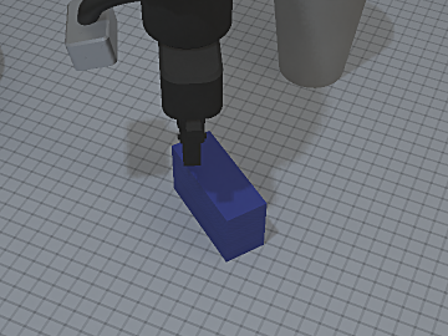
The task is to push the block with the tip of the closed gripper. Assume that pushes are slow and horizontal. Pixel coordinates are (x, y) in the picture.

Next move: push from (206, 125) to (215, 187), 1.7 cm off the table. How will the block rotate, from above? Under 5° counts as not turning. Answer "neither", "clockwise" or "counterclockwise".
neither

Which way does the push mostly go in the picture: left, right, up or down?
down
